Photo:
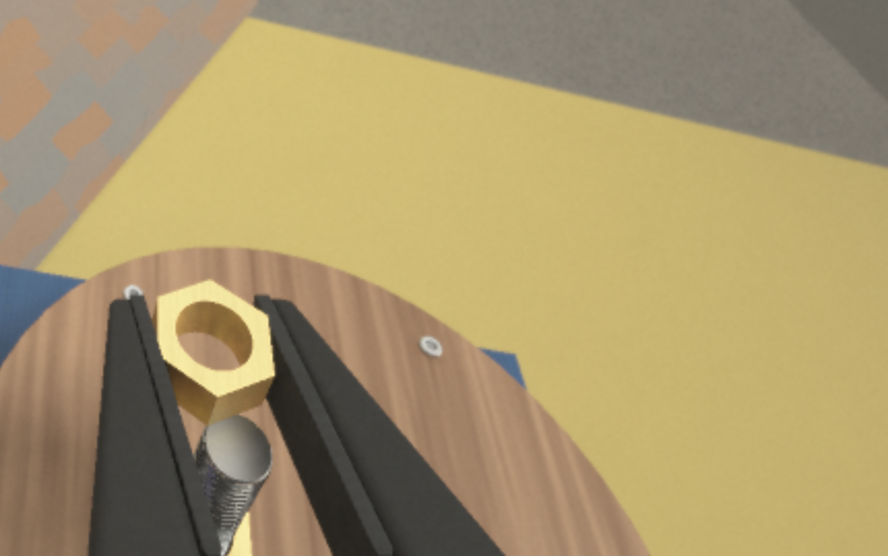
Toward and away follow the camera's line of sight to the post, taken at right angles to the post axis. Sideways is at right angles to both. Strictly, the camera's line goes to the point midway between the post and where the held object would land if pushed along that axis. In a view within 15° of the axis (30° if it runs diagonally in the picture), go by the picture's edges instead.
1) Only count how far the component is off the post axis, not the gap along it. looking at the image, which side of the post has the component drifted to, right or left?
left

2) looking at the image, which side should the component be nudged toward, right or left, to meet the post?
right

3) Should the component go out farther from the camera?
No

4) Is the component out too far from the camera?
Yes
